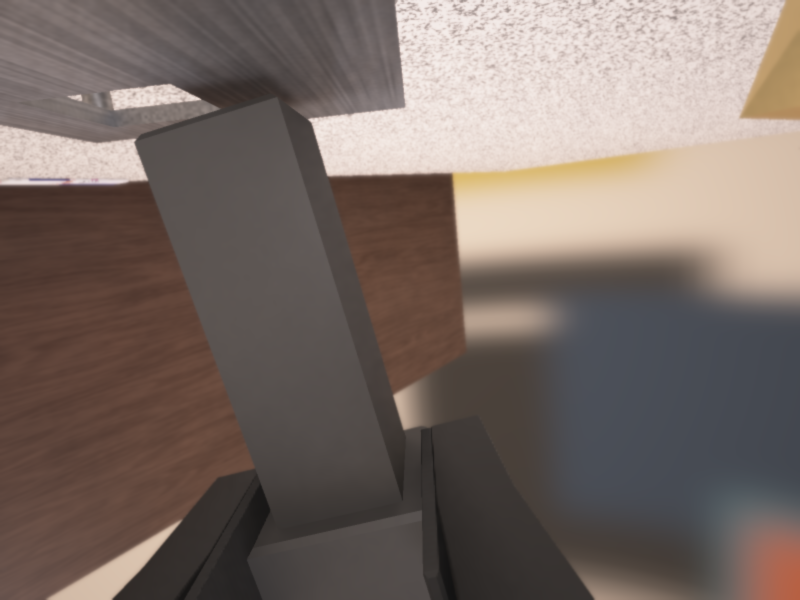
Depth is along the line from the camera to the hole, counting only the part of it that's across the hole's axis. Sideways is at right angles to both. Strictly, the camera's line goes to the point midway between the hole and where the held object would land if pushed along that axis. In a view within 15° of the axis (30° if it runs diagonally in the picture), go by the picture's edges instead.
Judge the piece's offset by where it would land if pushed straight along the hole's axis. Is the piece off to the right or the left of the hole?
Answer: It's off to the right.
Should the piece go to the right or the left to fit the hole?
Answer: It should go to the left.
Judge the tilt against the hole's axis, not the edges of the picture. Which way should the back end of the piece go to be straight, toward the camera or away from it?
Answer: Away from the camera, by 4°.
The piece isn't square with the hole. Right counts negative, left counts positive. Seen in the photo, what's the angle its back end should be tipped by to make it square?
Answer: 9°
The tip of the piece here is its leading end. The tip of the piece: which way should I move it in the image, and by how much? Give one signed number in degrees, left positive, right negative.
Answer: -9°
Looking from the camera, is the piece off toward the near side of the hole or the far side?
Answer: Near side
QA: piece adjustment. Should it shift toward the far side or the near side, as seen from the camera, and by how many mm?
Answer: Far side, 5.6 mm
